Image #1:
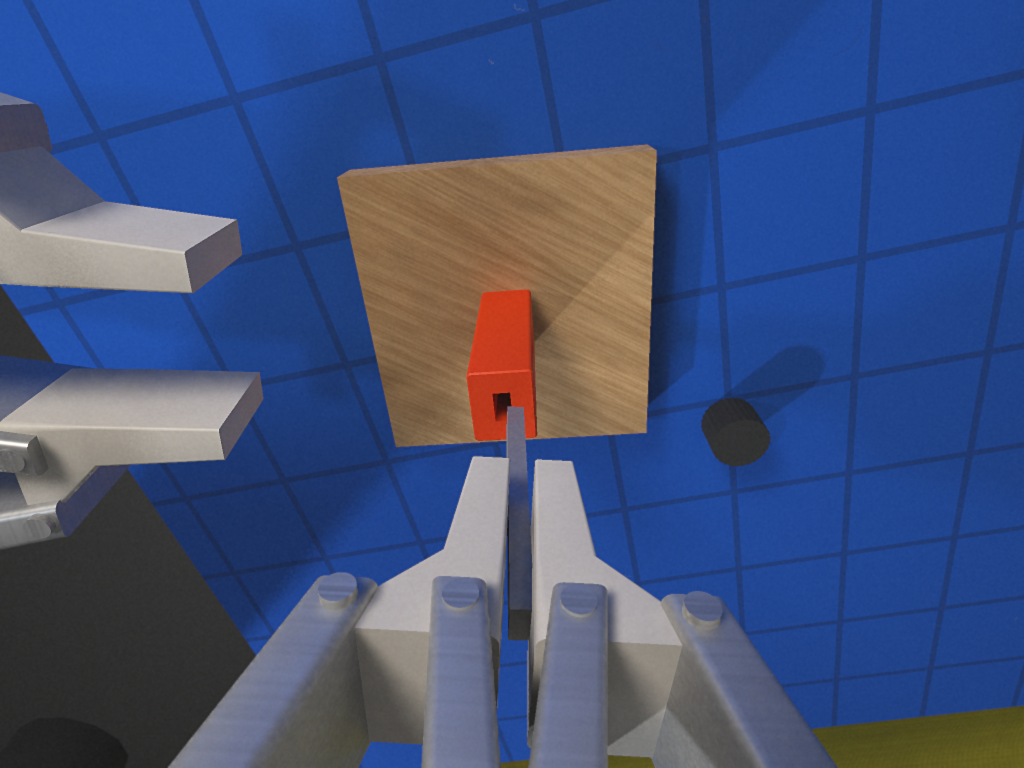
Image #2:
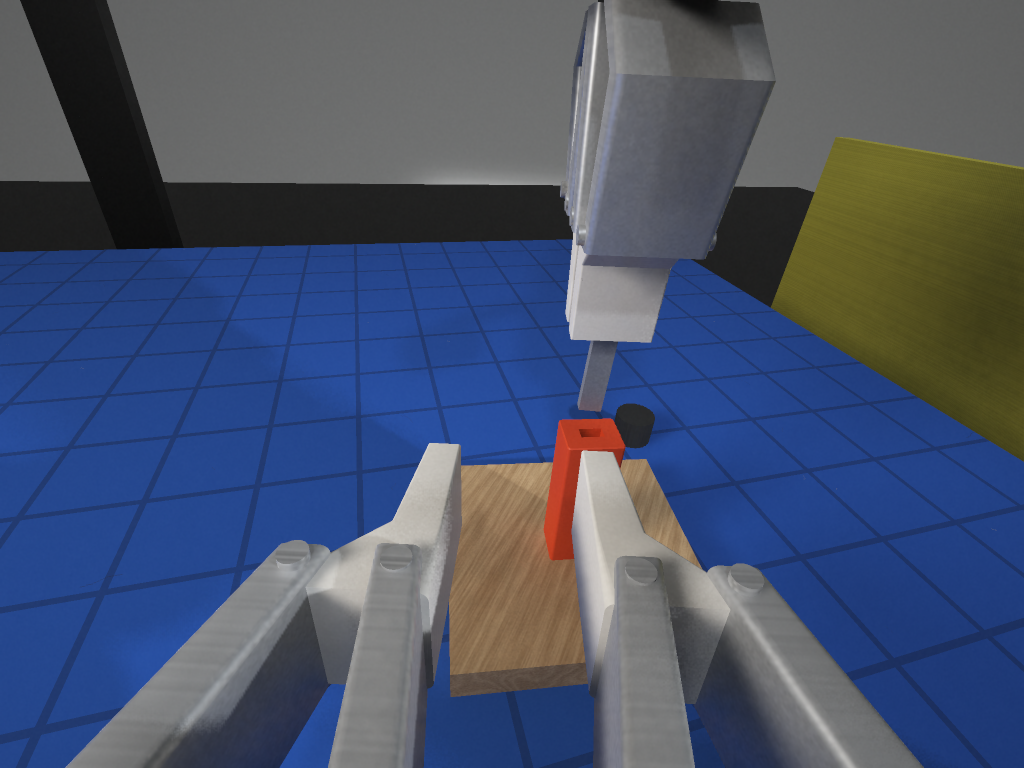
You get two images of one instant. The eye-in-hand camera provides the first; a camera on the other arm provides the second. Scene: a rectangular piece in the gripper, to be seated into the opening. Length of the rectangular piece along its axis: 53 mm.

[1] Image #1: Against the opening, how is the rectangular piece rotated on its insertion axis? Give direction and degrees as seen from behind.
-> Clockwise 6.8°

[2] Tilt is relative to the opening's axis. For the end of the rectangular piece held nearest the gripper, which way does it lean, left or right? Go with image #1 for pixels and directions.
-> right

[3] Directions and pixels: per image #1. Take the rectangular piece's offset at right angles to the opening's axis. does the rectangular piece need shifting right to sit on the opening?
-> no

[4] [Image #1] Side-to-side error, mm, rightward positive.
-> 3 mm

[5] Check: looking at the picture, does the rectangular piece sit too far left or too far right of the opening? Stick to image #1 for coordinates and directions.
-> Too far right

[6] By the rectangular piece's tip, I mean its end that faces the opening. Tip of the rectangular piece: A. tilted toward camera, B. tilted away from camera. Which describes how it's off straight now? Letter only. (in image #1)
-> A

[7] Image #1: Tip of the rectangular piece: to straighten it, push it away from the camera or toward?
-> Away

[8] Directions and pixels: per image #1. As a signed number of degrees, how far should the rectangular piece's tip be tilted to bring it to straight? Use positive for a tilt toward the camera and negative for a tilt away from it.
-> -2.8°

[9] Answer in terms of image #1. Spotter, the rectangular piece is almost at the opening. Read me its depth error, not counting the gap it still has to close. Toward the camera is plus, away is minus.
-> +2 mm
